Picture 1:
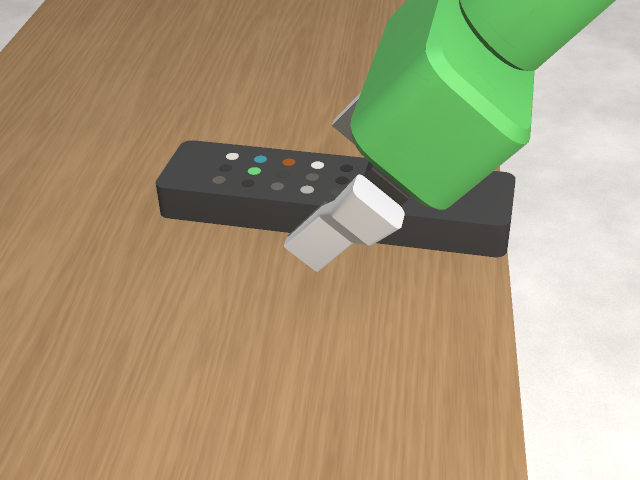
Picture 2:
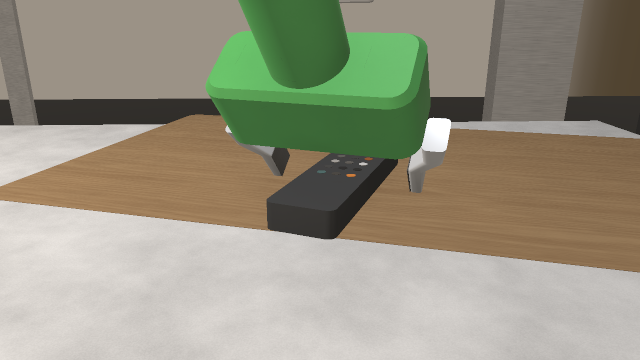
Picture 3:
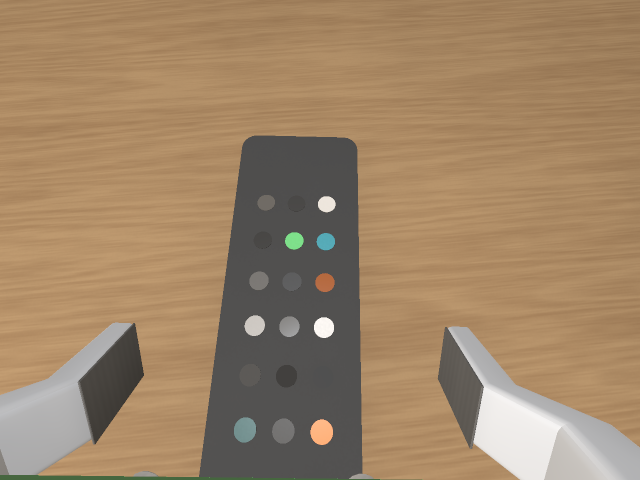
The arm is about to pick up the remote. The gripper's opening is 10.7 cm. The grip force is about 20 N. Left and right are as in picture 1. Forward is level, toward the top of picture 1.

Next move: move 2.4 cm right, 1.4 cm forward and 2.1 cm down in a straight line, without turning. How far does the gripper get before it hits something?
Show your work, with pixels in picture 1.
Path of the gripper's tip: [327, 188] to [370, 205]
Height above the table: 1.3 cm to -0.8 cm
After 1.2 cm, a finger hits the table at [375, 148].
Answer: About 1.2 cm
